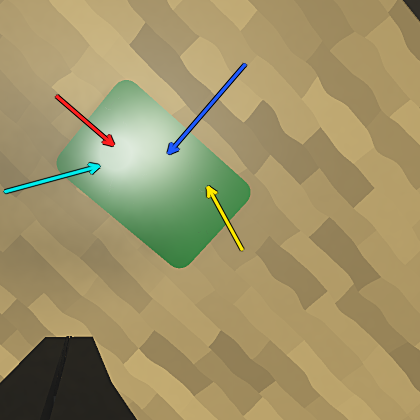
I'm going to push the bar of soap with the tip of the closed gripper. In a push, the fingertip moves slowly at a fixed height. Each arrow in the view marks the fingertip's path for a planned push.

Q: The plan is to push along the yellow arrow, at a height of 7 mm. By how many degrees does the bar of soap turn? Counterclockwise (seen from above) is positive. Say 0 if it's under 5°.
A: 17
